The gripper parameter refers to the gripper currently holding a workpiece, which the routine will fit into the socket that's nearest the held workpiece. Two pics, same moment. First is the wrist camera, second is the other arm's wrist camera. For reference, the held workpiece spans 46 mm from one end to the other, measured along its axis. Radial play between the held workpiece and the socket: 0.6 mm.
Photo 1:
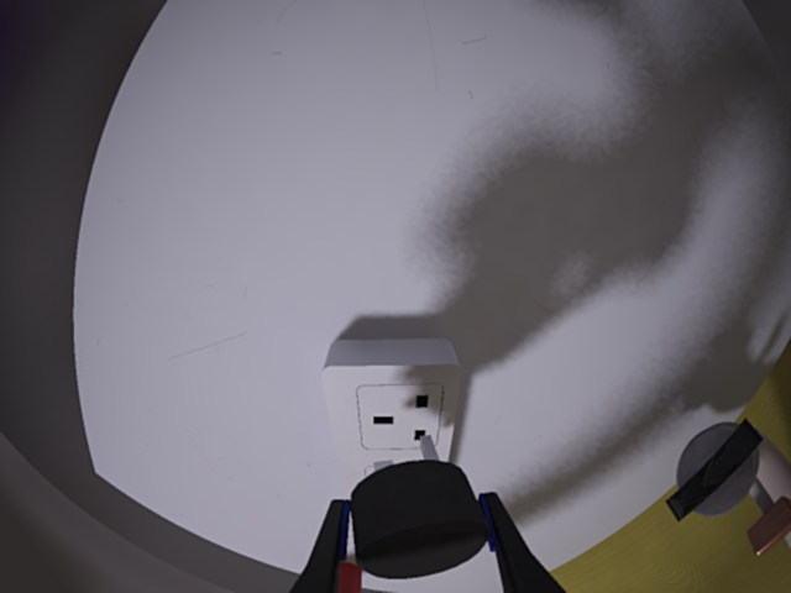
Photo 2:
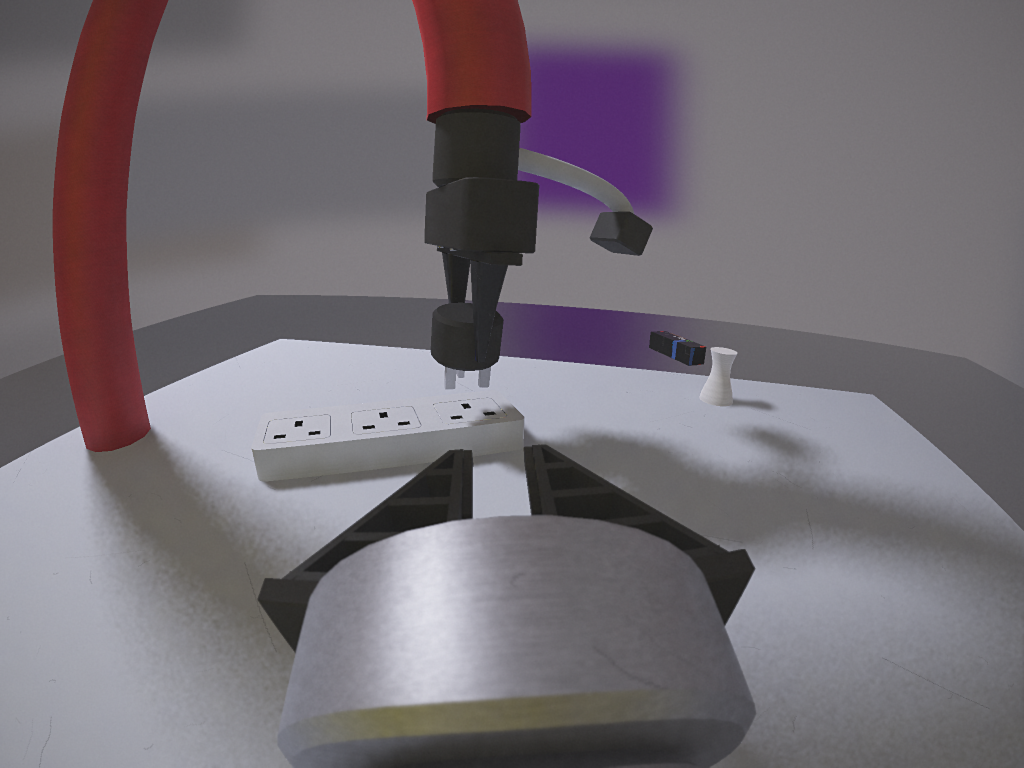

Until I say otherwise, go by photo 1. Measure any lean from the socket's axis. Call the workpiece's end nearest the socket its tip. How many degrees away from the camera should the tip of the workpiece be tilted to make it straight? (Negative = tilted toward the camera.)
-2.2°
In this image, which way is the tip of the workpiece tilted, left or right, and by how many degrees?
Left, 8.1 degrees
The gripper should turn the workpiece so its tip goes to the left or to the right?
So the tip goes to the right.
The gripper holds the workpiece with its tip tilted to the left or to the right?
The tip is tilted to the left.
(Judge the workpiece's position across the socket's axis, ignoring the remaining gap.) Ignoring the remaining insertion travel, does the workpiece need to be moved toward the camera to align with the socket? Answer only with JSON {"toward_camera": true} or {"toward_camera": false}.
{"toward_camera": true}
